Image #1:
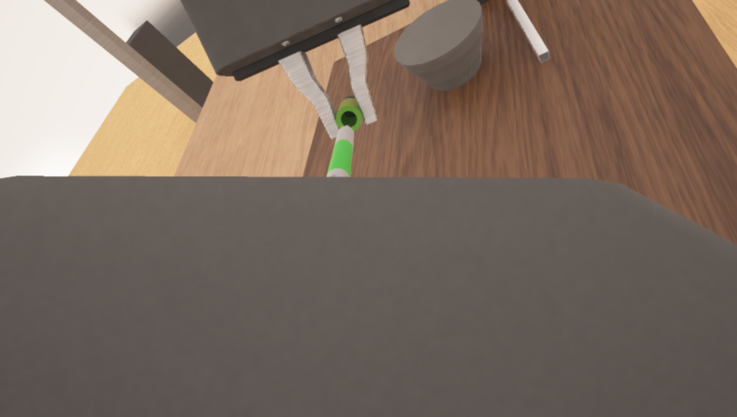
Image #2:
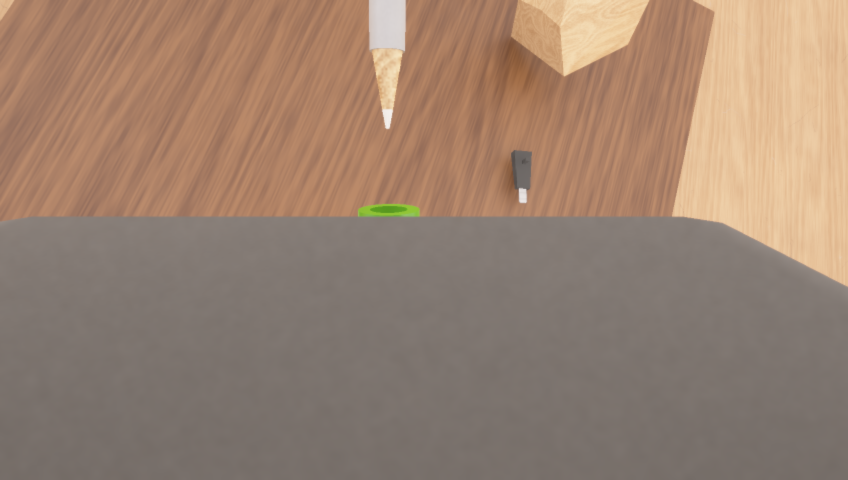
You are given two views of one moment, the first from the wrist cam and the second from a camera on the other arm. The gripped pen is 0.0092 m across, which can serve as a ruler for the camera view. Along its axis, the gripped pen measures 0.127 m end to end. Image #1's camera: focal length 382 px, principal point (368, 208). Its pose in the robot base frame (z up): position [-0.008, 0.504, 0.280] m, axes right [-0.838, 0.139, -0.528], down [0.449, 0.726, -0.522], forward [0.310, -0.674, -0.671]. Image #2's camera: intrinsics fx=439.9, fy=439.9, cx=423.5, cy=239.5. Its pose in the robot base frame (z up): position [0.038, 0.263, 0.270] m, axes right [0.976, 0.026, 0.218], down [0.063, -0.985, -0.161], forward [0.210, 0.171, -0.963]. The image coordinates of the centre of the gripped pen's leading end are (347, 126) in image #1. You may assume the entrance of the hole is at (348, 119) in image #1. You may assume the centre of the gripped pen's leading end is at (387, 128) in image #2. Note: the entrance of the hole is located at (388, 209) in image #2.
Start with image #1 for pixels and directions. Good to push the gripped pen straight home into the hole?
Yes. It's lined up and straight, so push it straight in.
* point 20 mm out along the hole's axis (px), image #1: (347, 125)
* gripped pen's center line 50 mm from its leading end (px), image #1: (343, 150)
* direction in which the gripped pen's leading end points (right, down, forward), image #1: [-0.01, -0.43, 0.90]
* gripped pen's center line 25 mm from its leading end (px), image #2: (387, 27)
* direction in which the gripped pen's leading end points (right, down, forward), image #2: [-0.02, 0.97, 0.22]
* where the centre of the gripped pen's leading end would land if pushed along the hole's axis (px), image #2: (389, 209)
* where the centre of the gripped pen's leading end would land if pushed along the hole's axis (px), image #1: (348, 119)

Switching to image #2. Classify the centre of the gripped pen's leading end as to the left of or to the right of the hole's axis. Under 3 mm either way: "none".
none
